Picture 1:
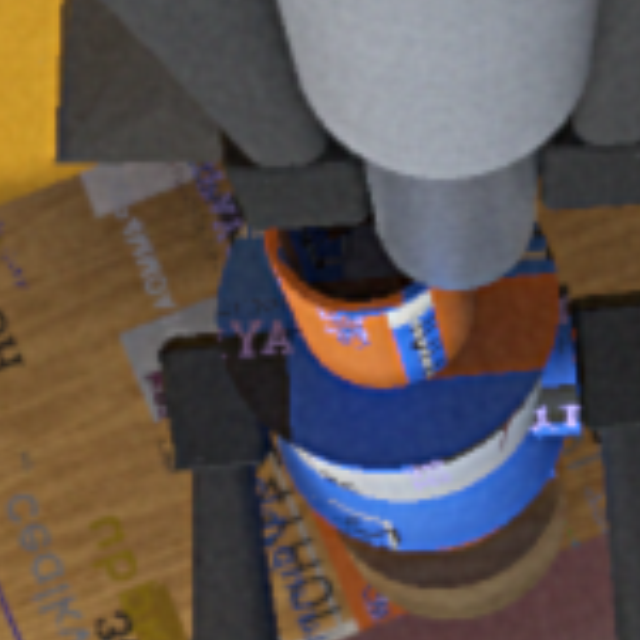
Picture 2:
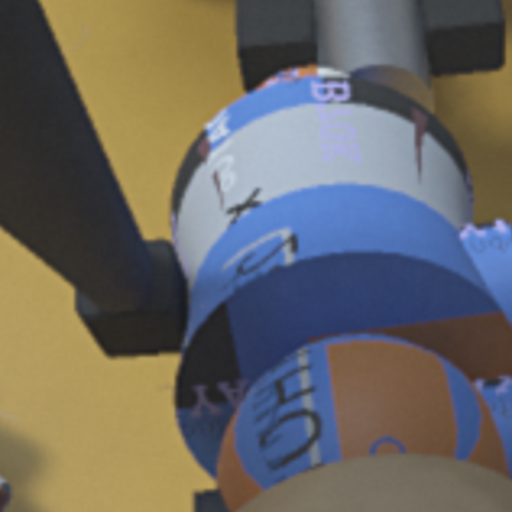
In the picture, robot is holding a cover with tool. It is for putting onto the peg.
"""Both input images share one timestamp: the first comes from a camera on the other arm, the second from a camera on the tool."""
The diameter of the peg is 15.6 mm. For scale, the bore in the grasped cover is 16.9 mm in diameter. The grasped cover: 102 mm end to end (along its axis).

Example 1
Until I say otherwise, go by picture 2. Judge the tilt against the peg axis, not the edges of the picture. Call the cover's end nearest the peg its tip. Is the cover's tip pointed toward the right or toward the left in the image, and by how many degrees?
Toward the left, 3.2°
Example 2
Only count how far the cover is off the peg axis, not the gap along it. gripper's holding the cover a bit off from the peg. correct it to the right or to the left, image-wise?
to the right
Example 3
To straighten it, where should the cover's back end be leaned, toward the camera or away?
It should be leaned away from the camera.
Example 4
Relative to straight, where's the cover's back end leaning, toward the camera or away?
It's leaning toward the camera.
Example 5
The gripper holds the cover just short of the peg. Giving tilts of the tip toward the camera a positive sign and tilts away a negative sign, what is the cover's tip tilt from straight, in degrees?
-7.6°
